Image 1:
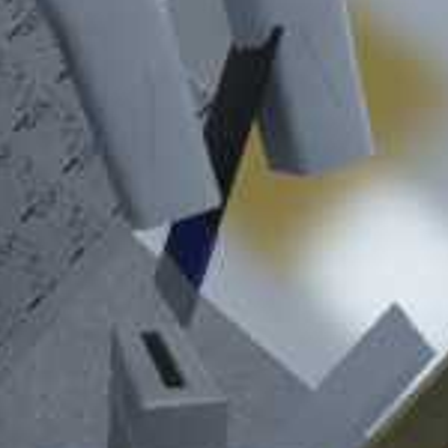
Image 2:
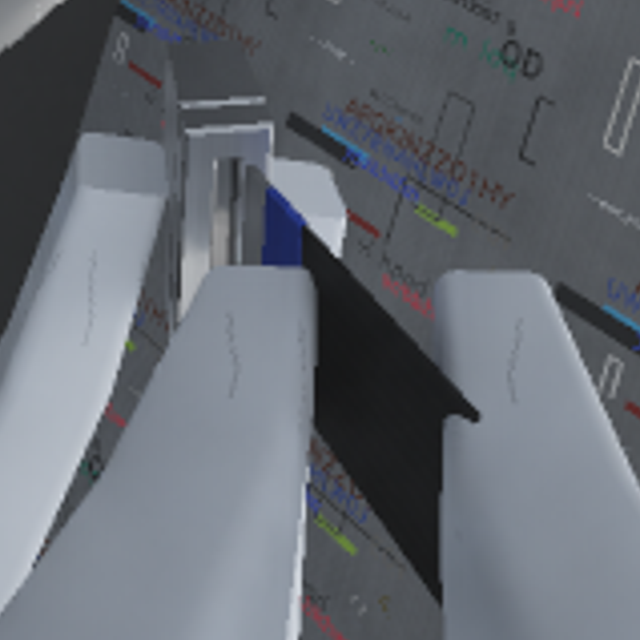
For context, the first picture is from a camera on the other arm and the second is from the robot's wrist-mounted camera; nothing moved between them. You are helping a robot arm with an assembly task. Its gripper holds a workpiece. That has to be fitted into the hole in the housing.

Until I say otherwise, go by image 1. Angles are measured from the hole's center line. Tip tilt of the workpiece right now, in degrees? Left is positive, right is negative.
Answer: +17°

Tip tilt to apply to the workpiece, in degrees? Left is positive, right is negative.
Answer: -17°

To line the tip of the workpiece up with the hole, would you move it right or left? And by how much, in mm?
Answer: 1 mm left

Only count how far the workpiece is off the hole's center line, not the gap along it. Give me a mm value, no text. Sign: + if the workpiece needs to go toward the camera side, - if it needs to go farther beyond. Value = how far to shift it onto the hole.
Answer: 3

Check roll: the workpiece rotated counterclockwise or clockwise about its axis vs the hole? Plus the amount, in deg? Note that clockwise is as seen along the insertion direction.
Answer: 1° counterclockwise
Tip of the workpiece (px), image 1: (168, 302)
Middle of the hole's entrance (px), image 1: (162, 356)
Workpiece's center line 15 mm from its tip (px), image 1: (211, 172)
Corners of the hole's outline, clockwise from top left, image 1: (140, 332), (157, 331), (188, 385), (167, 387)
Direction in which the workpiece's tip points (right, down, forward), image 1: [-0.31, 0.95, -0.04]
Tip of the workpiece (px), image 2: (245, 242)
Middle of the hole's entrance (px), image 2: (223, 243)
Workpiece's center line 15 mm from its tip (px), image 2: (330, 349)
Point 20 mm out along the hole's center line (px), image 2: (257, 393)
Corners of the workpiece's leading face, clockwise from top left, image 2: (245, 166), (253, 163), (246, 317), (237, 321)
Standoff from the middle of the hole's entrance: 5 mm
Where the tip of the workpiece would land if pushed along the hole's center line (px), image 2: (238, 214)
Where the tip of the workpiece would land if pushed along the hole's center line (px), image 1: (167, 346)
